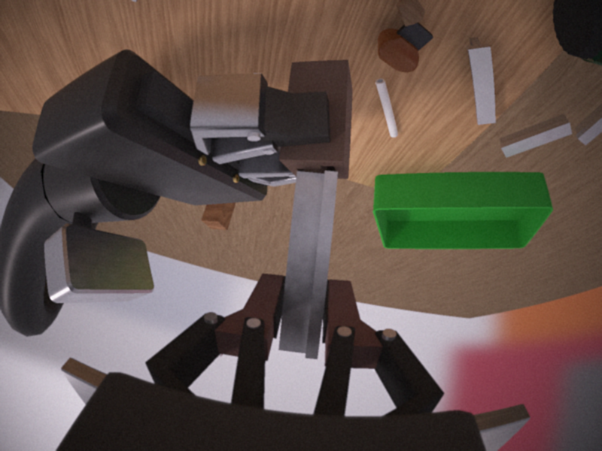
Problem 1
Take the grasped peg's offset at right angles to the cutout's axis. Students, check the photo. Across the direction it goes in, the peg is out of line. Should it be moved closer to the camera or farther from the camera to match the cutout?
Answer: Farther
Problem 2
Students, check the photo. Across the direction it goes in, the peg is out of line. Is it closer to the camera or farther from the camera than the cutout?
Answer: Closer
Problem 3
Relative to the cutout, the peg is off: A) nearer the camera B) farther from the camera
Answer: A
